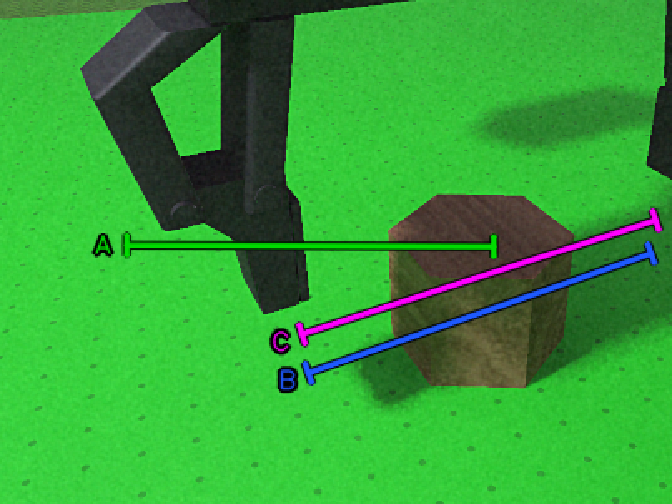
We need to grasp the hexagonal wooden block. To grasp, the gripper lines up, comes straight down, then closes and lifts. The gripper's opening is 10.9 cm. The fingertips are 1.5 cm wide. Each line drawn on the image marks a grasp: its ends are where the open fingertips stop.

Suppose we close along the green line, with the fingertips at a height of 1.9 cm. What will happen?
A finger hits the hexagonal wooden block on the way in.
